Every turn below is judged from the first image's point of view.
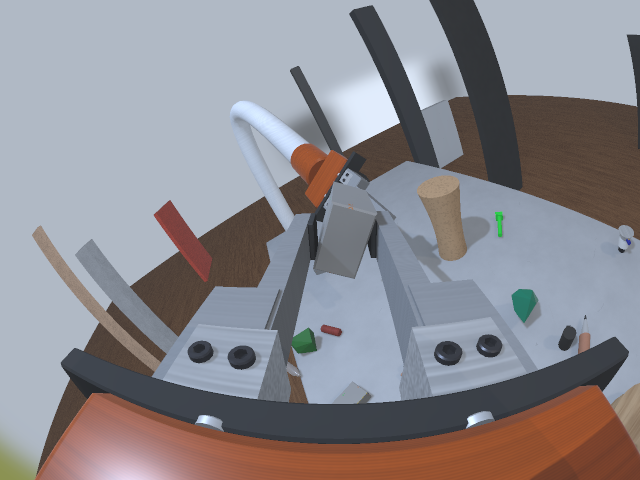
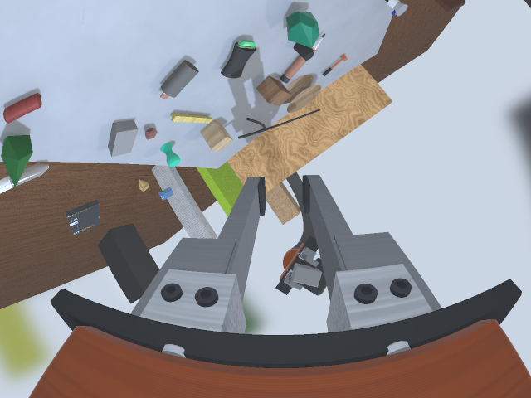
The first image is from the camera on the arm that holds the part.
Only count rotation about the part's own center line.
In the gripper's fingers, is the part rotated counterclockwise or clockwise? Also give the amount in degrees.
Clockwise, 17.7°
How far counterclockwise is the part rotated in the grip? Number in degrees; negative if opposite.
-17.7
